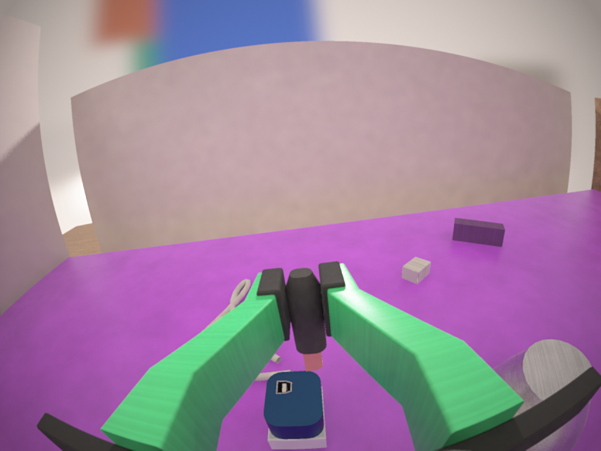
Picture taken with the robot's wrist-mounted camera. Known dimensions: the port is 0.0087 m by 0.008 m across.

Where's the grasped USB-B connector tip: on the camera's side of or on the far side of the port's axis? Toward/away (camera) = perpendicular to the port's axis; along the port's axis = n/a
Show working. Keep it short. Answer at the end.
Tip at (314, 364), port at (284, 387)
Gap along the axis ≈ 44.6 mm
Pushed straight in, it lands at (319, 412)
Its miss has a component of 30.8 px towards the camera
Scale that way ≈ 1.38 px/mm
Offset = 30.8 / 1.38 = 22.3 mm
Answer: camera's side

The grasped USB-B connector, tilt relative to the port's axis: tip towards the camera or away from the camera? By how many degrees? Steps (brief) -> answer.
If it were straight, the grasped USB-B connector would be seen about 40° from end-on
It's seen about 41° from end-on
Its top leans 41 - 40 = 1° away from the camera, so its tip points towards the camera
Answer: towards, 1°

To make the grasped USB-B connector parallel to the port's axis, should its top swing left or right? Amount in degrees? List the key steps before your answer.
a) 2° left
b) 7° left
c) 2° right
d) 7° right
Tip at (314, 364)
30 mm back along its center line: (306, 311)
If it were straight, that would be at (309, 312)
The difference has a component of 2.4 px left
At about 2.72 px/mm, that's 2.4 / 2.72 = 0.9 mm
Its top leans asin(0.9 / 30) = 2° that way, so its tip points right
Answer: c

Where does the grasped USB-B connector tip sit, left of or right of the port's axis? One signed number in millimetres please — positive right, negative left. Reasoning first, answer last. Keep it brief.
Tip at (314, 364), port at (284, 387)
Gap along the axis ≈ 44.6 mm
Pushed straight in, it lands at (319, 412)
Its miss has a component of 29.7 px right
Scale that way ≈ 1.75 px/mm
Offset = 29.7 / 1.75 = 17.0 mm
Answer: 17.0
